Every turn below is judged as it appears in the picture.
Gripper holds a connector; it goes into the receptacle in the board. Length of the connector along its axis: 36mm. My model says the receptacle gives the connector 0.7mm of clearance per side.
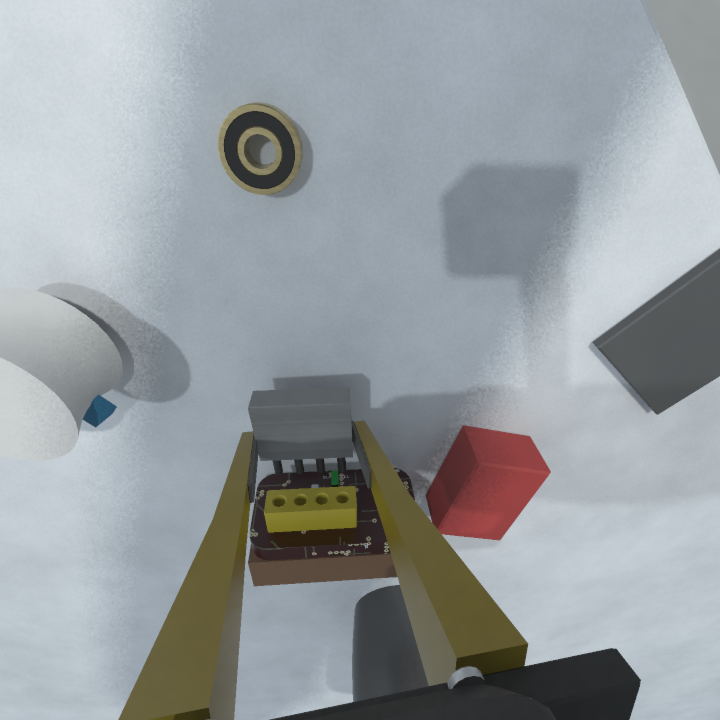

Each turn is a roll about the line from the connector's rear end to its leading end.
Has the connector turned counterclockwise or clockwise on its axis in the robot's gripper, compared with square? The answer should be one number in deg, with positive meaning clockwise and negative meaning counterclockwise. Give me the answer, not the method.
9
